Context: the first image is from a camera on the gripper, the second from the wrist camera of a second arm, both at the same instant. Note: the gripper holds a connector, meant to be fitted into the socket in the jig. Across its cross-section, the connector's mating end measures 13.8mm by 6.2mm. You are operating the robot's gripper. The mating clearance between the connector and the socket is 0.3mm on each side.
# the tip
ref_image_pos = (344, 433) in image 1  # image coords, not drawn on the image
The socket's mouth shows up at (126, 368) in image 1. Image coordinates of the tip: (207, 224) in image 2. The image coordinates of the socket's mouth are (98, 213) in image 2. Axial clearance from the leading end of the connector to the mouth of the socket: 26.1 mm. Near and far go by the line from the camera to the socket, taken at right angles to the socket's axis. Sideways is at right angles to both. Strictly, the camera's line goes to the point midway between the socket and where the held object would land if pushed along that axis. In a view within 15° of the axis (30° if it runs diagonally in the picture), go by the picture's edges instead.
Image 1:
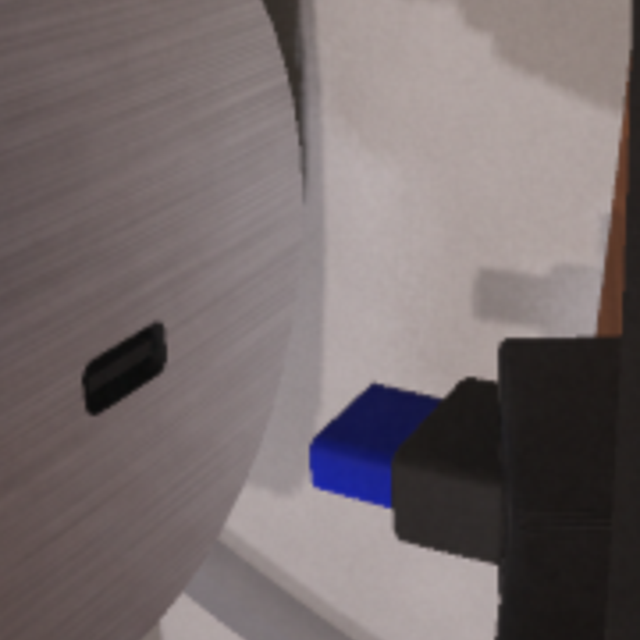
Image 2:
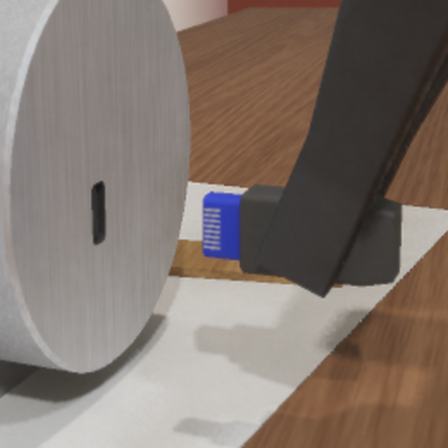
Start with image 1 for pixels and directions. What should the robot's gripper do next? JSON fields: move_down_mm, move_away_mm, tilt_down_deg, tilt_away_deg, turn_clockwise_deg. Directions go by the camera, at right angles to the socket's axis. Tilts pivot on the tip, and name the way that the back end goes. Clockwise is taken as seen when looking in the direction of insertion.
{"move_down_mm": 0.0, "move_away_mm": 0.0, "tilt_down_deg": 0, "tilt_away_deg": 0, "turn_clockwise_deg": 0}
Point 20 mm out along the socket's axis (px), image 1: (288, 418)
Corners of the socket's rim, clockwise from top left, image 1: (80, 366), (163, 316), (168, 368), (87, 422)
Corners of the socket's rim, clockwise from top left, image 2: (90, 185), (104, 178), (106, 239), (93, 247)
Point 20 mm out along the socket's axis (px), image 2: (180, 221)
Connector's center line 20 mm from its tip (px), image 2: (297, 233)
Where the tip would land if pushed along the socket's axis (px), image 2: (98, 213)
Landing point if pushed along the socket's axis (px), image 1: (126, 368)
